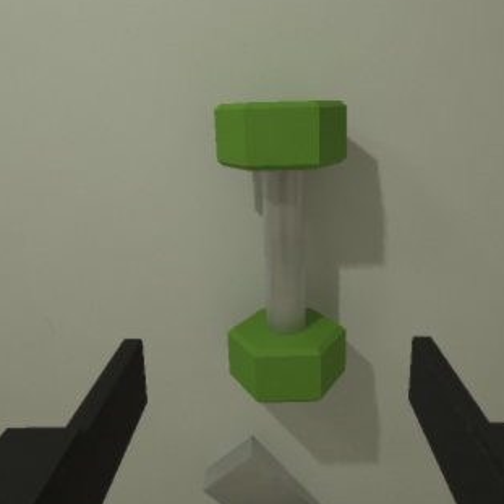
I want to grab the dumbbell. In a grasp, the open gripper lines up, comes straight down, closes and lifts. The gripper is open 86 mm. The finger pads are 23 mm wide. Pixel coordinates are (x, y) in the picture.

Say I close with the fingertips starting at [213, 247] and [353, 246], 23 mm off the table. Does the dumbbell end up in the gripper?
Yes
